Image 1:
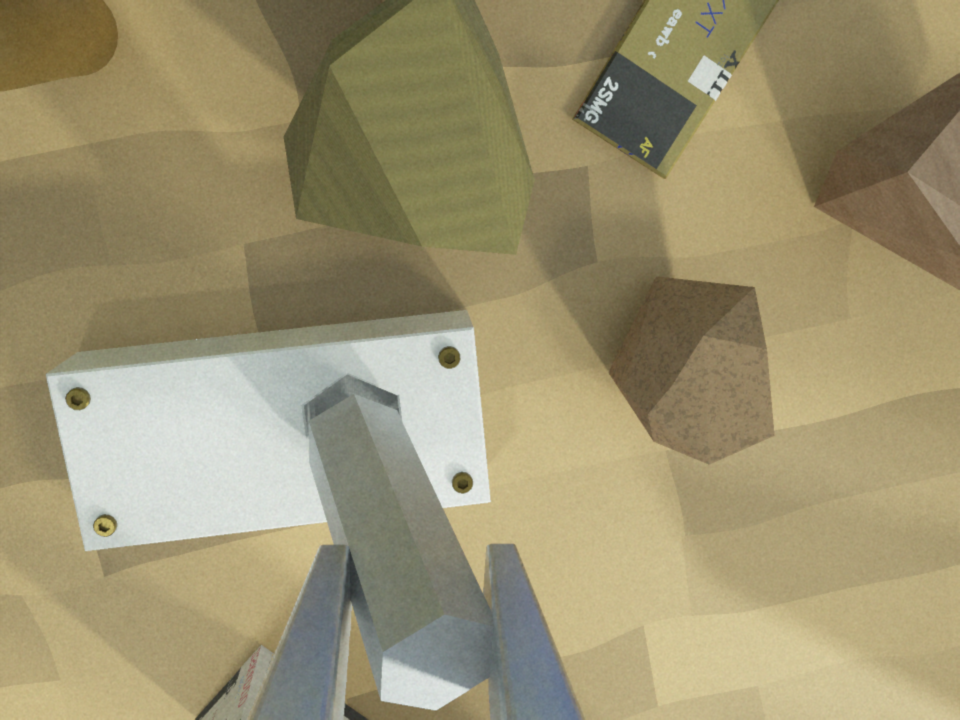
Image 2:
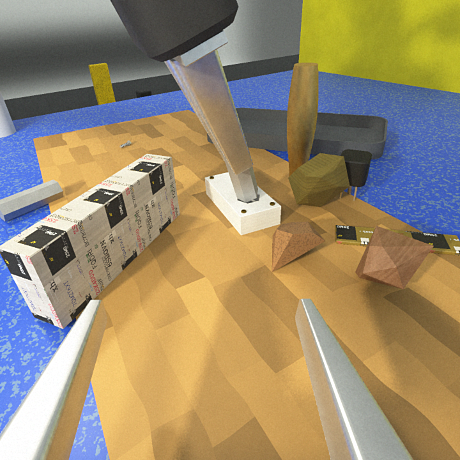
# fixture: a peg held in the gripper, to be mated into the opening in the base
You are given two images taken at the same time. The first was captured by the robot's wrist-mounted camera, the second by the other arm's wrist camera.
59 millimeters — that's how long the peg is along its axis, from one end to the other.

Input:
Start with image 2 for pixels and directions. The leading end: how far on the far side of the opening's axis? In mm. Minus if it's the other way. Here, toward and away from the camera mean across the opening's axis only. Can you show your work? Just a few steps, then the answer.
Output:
Image 2: leading end at (247,193), opening at (248,197)
Image 1: leading end at (353,436), opening at (353,426)
Let g be the gap along the axis, d the offset away from image 2's camera, and s the offset to the right in image 2
s ≈ -0.8 mm
In image 2 it looks 3.3 mm out along the axis: 0.88 g + 0.48 d = 3.3
In image 1 it looks 0.2 mm across the axis (right is positive): -0.98 d + 0.18 s = 0.2
Solving: g = 3.9 mm, d = -0.4 mm
So: -0.4
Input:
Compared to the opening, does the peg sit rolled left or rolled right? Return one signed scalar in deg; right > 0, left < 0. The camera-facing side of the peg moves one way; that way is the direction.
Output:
-7
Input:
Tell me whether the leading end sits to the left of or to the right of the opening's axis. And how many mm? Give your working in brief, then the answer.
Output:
Leading end at (247,193), opening at (248,197)
Gap along the axis ≈ 3.9 mm
Pushed straight in, it lands at (247,197)
Its miss has a component of 0.9 px left
Scale that way ≈ 1.12 px/mm
Offset = 0.9 / 1.12 = 0.8 mm
So: Left, 0.8 mm
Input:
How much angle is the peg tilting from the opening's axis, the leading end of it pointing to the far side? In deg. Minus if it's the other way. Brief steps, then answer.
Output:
Leading end at (247,193)
20 mm back along its center line: (243,178)
If it were straight, that would be at (247,172)
The difference has a component of 3.4 px to the near side
At about 0.5 px/mm, that's 3.4 / 0.5 = 6.8 mm
Its tail end leans asin(6.8 / 20) = 20° that way, so its leading end points to the far side
So: 20
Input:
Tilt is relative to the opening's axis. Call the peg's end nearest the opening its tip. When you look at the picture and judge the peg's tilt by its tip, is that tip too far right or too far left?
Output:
The tip is too far right.
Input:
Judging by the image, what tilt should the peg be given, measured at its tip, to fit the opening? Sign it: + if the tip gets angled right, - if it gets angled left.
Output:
-11°
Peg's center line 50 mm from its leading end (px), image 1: (422,618)
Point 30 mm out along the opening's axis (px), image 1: (345,480)
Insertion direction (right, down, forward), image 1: [-0.08, -0.24, 0.97]
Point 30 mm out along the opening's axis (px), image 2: (248,166)
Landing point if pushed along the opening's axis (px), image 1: (354,430)
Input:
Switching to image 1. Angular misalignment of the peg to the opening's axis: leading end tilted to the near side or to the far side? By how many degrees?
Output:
Near side, 15°
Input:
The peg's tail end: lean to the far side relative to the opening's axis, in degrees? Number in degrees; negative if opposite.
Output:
15
